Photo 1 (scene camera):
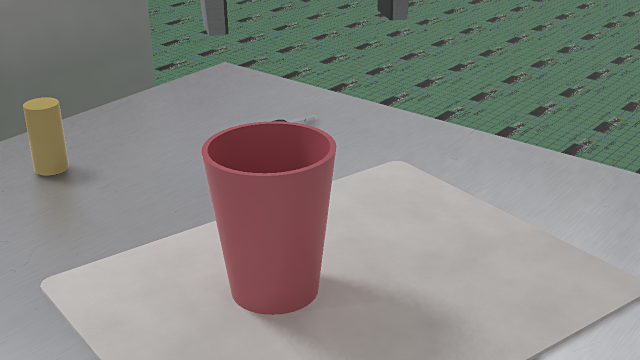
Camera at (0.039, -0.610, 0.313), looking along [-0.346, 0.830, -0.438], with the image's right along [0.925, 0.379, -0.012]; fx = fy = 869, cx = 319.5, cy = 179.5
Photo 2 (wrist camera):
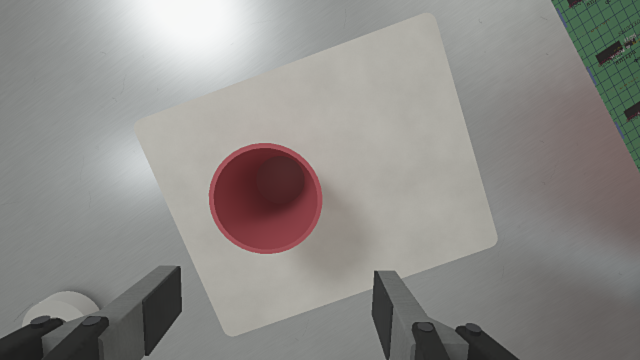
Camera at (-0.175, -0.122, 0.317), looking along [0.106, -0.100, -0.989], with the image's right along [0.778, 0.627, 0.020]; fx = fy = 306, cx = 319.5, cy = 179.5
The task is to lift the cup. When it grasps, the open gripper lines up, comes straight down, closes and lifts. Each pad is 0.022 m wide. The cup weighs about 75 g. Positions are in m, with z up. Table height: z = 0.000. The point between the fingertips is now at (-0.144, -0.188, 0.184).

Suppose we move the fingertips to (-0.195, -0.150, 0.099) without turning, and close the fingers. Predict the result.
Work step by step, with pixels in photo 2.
Open fingertips: (205, 146) and (330, 150)
Their height above the table: 0.099 m
Way in: clear.
The fingers overlap it by 0.003 m from their tips.
They meet a corner or a slope.
That's too steep for friction to hold.
Answer: It slips out as the fingers close.

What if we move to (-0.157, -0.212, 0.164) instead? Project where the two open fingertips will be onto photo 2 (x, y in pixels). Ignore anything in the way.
(149, 288) and (317, 292)
